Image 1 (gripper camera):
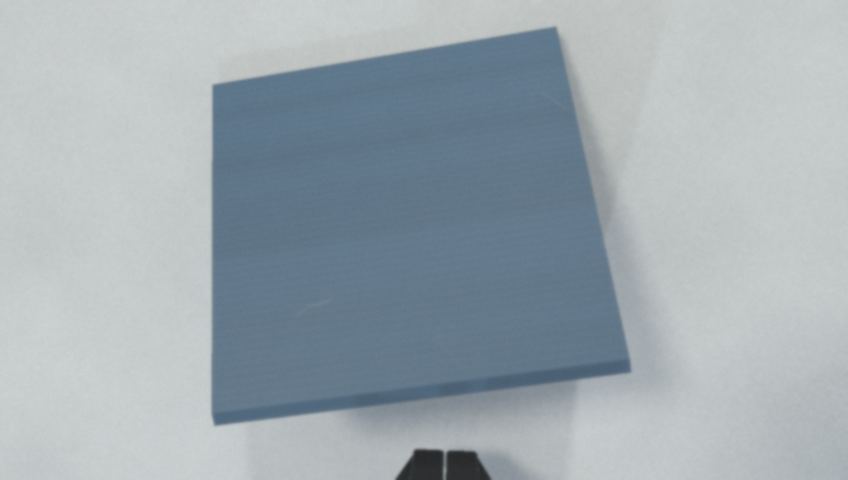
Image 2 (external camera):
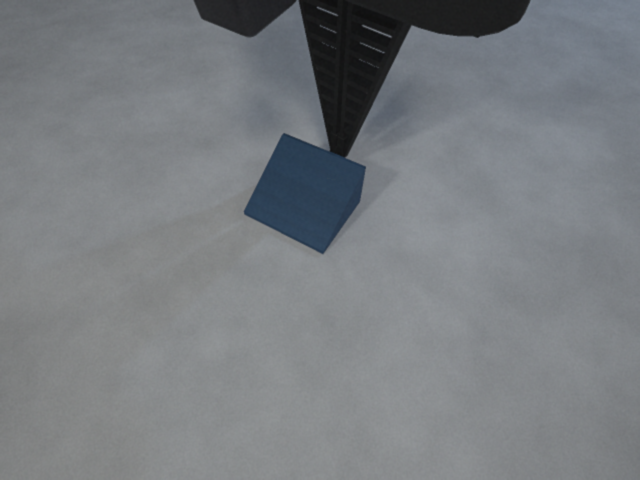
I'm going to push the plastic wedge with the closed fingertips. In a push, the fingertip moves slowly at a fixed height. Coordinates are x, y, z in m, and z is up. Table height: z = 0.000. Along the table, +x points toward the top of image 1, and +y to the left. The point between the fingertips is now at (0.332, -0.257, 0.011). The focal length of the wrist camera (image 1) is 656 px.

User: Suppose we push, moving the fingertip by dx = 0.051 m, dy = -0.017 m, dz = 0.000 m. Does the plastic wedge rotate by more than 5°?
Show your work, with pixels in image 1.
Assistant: The push goes from (444, 469) to (552, 179).
In image 1, it goes mostly up.
The center of mass is at (407, 246).
The push's line passes right of the center of mass.
Pushing up, right of the center of mass, turns it counterclockwise.
Answer: Yes.
